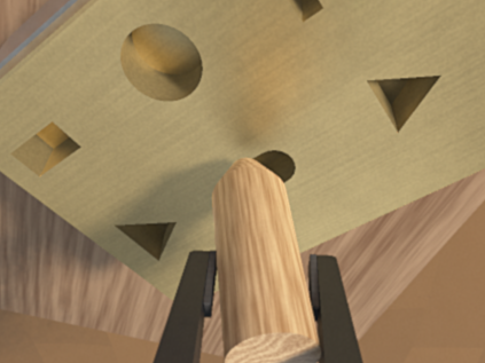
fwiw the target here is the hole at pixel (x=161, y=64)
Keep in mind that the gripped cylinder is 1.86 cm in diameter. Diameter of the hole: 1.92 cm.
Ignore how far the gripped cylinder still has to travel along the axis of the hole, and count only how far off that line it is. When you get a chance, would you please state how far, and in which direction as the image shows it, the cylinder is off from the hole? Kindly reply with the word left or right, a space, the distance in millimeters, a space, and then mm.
right 24.6 mm
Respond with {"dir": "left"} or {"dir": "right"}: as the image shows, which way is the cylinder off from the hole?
{"dir": "right"}
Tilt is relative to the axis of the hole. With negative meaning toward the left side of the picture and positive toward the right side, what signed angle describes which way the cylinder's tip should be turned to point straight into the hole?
+8°
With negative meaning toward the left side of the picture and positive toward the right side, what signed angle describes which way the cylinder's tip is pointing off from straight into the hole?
-8°
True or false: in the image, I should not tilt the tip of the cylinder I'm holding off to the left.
True
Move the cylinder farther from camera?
No
